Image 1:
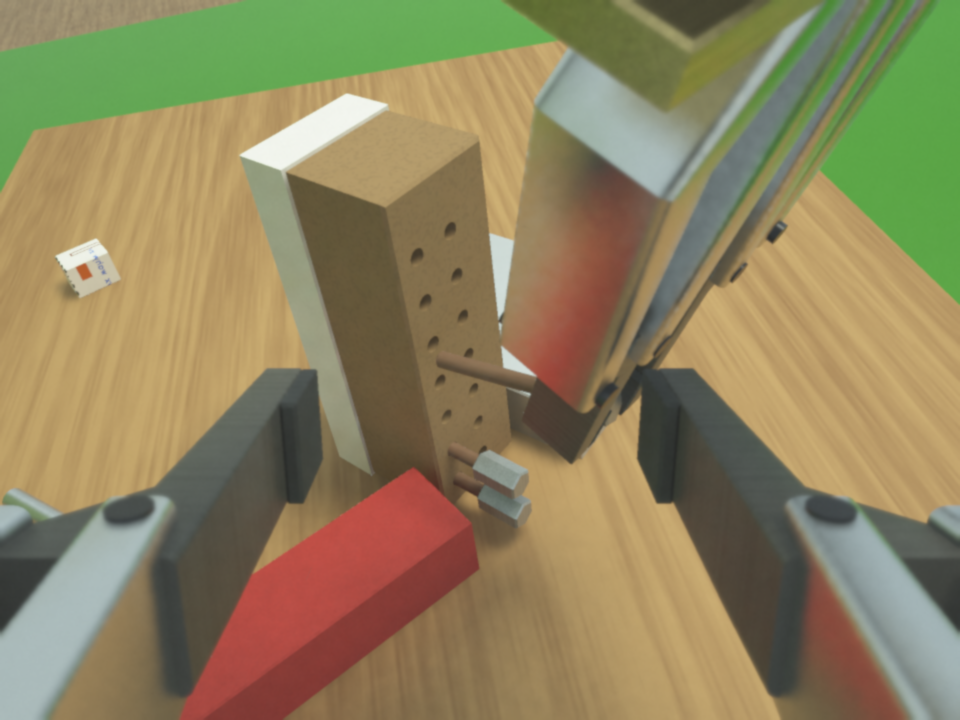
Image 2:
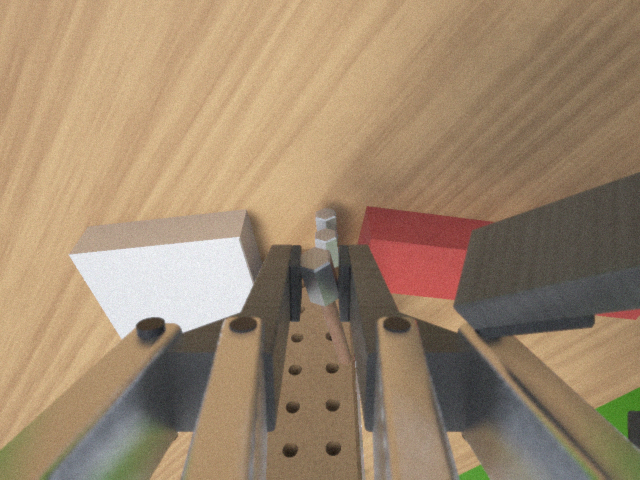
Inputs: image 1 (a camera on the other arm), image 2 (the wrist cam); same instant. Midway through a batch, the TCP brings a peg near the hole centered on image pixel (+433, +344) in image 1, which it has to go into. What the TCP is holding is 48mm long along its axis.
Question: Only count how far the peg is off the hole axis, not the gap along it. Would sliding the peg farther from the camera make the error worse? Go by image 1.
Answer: No
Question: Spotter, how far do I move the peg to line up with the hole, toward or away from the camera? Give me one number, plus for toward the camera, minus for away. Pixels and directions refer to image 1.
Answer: -4.3 mm
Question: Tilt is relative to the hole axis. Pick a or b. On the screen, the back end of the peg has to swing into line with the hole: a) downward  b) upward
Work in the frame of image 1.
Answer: a
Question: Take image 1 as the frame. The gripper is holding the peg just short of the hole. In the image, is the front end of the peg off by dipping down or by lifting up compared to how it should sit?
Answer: down
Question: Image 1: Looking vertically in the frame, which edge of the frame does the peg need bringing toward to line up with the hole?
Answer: The top edge
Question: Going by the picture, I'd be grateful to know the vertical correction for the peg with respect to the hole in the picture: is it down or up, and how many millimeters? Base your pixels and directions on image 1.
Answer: Up, 2.8 mm
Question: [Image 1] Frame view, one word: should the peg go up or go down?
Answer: up
